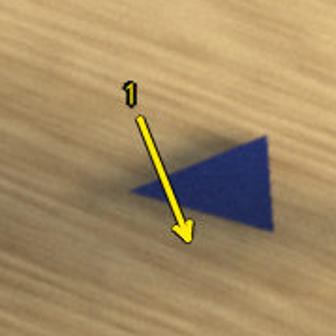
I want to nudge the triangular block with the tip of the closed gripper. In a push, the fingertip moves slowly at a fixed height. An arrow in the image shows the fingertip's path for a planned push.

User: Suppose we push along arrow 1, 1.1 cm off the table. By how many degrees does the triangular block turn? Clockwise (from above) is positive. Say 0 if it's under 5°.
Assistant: -56
